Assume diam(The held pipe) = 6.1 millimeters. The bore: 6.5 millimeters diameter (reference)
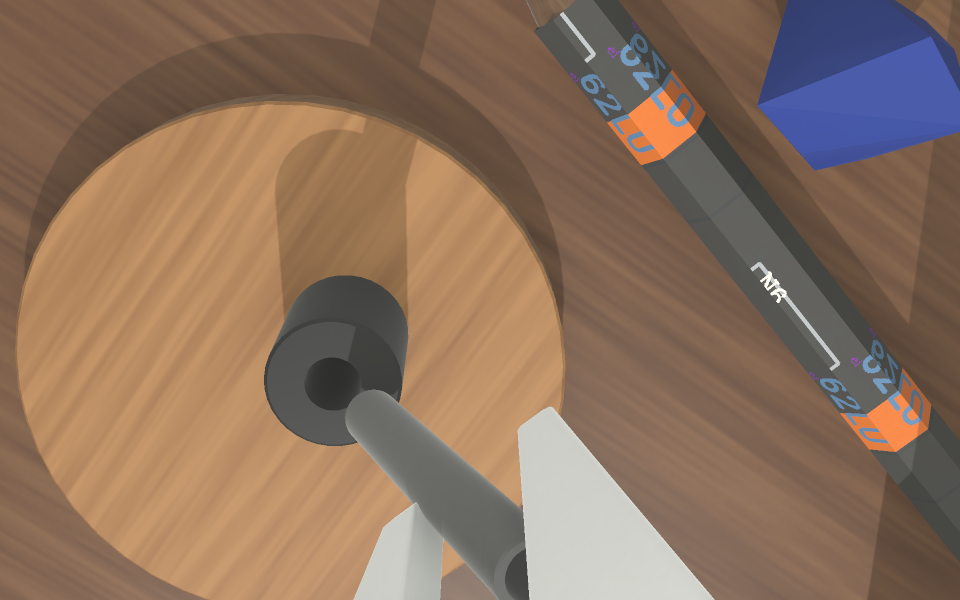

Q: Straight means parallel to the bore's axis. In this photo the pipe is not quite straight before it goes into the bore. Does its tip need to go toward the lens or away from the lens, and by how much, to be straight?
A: Toward the lens, 12.6°
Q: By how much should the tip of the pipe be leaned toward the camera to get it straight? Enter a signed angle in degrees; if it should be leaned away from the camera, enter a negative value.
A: 12.6°
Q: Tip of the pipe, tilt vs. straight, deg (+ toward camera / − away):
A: -12.6°
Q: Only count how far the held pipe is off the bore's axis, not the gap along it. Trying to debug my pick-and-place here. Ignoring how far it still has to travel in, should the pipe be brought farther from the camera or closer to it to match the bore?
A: Closer
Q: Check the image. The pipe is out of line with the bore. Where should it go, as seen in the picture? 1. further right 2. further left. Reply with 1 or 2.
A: 2
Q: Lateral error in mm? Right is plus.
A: 5.1 mm
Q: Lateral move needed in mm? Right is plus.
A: -5.1 mm
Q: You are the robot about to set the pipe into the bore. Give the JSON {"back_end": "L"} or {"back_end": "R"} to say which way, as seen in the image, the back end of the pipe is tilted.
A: {"back_end": "R"}
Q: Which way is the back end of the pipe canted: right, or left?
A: It's canted right.
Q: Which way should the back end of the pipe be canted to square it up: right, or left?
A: It should be canted left.
